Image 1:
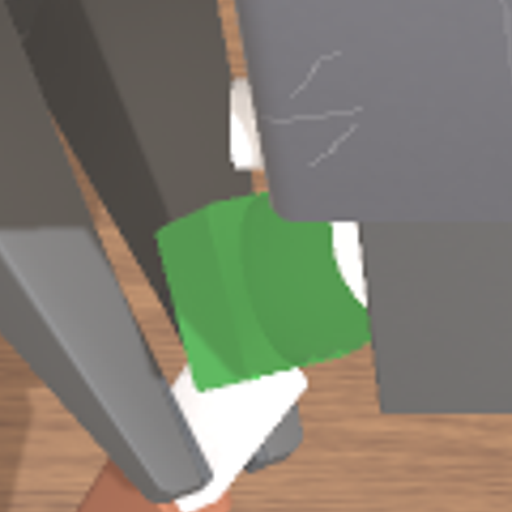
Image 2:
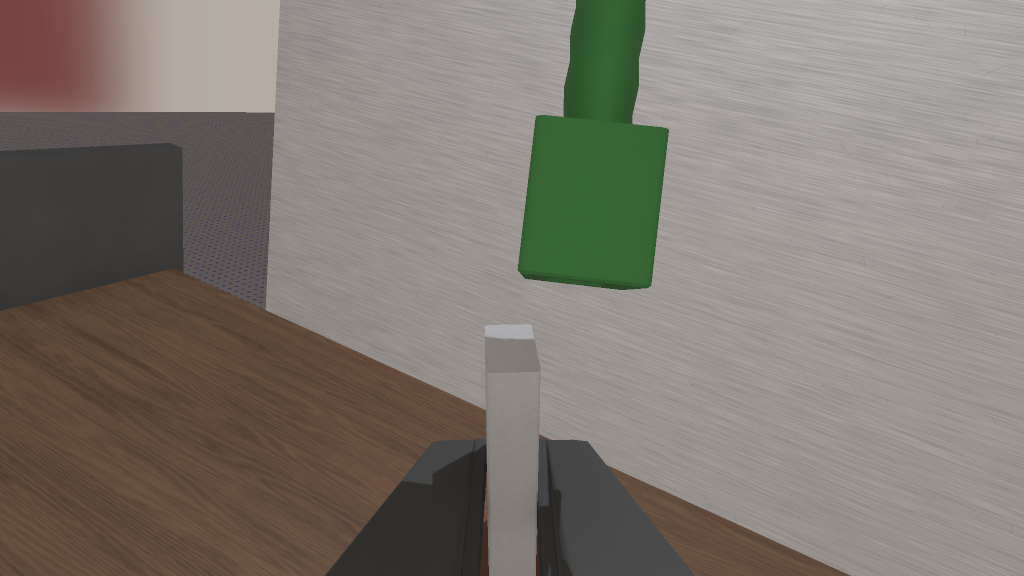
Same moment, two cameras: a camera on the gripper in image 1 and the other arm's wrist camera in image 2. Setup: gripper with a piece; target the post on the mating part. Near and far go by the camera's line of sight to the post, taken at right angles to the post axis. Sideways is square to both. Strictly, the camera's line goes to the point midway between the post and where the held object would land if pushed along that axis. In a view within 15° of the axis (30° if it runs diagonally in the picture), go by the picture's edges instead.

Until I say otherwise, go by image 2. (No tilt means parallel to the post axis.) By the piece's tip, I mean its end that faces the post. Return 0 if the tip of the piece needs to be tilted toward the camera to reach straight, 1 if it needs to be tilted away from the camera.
1
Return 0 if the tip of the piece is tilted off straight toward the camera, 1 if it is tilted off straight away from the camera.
0
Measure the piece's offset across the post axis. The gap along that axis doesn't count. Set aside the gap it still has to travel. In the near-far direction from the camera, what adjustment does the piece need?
Move it farther from the camera.
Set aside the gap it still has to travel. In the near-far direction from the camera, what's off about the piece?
It's too near the camera.
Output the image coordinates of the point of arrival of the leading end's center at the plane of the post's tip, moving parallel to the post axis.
x=574, y=361
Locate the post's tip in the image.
x=510, y=346
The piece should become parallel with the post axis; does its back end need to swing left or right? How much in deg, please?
left, 5°
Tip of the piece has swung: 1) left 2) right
1
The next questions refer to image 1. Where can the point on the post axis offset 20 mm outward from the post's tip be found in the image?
x=327, y=261
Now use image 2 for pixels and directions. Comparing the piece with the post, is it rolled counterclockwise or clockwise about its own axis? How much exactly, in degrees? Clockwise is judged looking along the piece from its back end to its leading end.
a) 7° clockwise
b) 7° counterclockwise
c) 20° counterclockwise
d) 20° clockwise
a
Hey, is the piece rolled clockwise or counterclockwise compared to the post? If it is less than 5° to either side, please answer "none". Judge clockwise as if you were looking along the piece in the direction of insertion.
clockwise
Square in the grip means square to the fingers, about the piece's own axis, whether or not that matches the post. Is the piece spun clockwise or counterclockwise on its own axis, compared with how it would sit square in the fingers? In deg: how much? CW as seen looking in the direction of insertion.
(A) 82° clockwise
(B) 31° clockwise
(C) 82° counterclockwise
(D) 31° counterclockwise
D
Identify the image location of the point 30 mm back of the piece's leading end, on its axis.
x=609, y=9
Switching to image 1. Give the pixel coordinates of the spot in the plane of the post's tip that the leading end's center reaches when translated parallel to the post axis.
x=197, y=341
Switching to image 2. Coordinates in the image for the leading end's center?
x=577, y=282
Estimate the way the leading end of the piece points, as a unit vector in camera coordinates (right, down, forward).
[-0.12, 0.99, -0.02]
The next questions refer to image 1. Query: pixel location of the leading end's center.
x=225, y=299
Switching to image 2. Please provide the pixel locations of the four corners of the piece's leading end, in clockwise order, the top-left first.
x=516, y=272, x=652, y=288, x=623, y=290, x=522, y=278
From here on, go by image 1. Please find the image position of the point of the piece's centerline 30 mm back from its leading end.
x=345, y=258
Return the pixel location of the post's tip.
x=262, y=350
